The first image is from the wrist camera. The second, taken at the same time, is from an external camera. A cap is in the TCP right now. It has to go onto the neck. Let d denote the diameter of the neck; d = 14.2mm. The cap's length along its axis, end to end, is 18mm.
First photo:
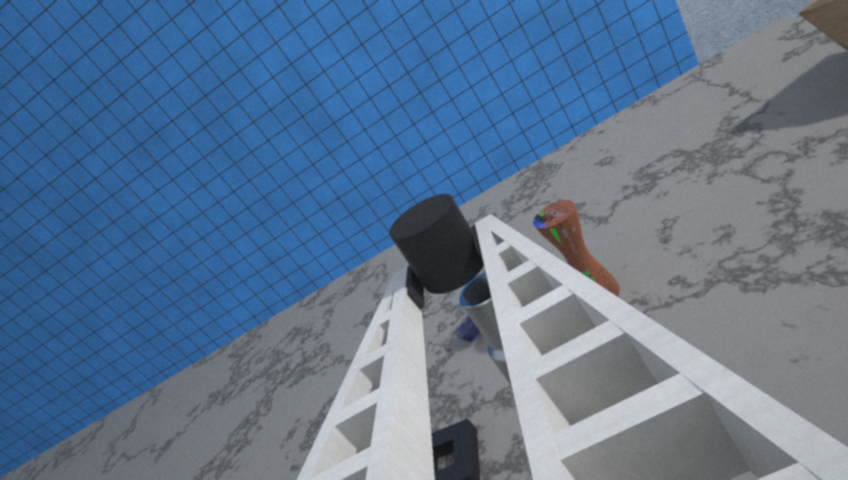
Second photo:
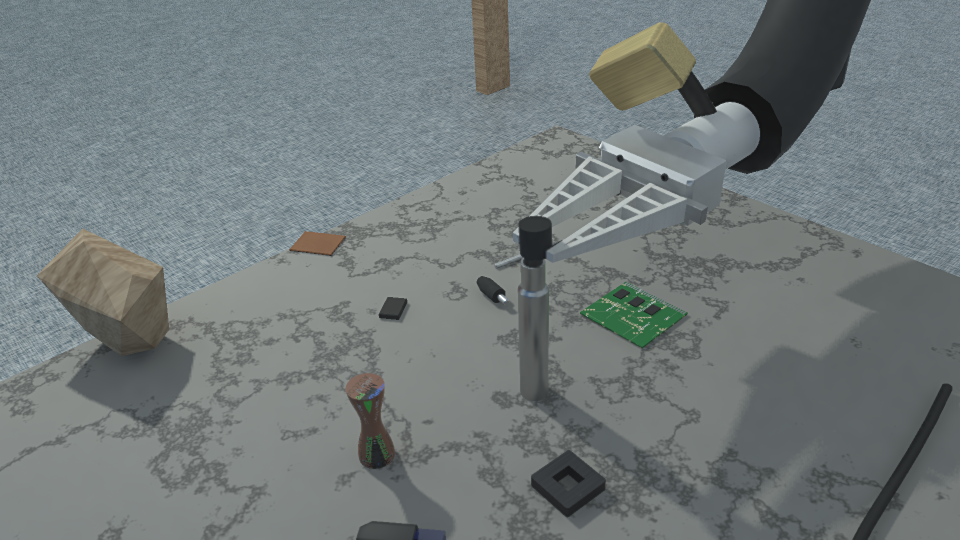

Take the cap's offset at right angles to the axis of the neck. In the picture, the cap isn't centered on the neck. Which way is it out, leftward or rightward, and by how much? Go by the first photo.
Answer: Leftward, 3 mm
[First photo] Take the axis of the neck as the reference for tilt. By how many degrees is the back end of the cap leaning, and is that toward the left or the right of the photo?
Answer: 3°, toward the right.
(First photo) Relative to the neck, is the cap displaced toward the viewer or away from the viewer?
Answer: Away from the viewer
